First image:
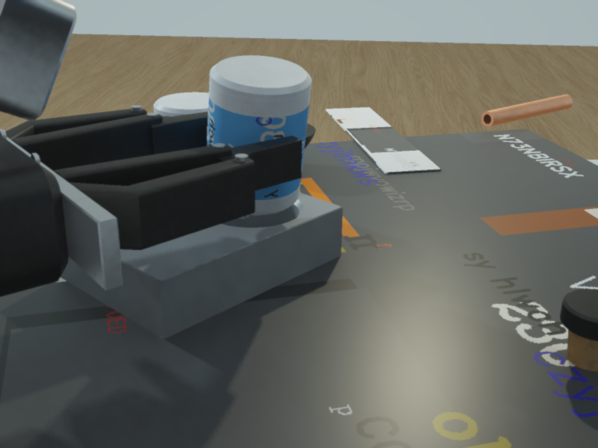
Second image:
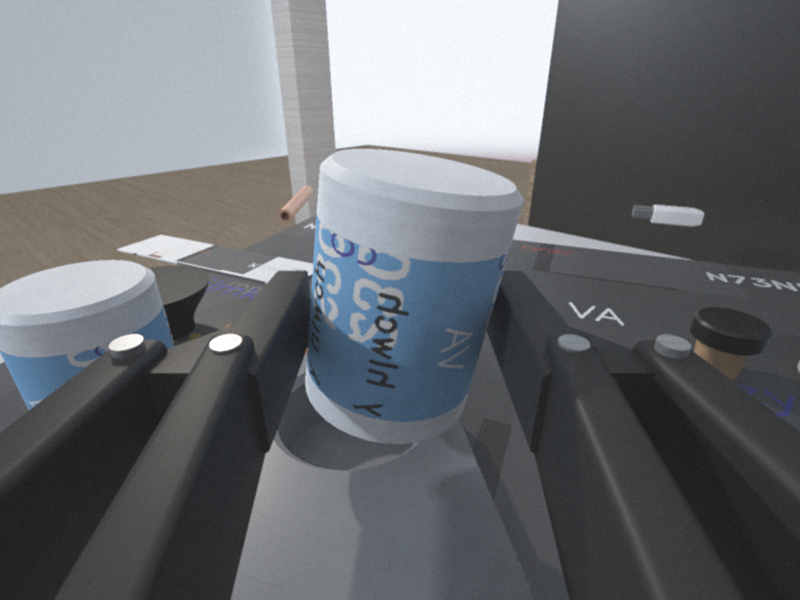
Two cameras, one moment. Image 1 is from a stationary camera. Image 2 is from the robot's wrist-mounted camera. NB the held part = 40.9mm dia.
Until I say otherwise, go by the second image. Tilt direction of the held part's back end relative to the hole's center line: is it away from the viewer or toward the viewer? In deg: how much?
2° toward
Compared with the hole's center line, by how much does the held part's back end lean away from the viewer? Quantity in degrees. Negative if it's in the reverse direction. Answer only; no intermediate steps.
-2
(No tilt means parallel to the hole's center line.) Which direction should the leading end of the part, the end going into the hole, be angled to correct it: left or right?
right
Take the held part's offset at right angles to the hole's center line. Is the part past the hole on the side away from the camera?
No
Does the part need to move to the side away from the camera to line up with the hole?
Yes
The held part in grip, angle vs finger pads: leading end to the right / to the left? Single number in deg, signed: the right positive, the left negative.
-9
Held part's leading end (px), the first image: [252, 193]
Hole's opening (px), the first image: [253, 207]
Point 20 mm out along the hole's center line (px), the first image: [252, 166]
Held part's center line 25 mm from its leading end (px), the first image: [256, 142]
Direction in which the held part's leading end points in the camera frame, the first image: [-0.10, 0.86, 0.51]
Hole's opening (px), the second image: [352, 405]
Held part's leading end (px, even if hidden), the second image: [385, 389]
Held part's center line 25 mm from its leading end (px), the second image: [400, 305]
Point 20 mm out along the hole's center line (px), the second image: [348, 346]
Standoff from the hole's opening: 11.2 mm
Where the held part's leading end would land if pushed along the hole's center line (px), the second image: [386, 422]
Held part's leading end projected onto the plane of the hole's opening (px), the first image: [252, 217]
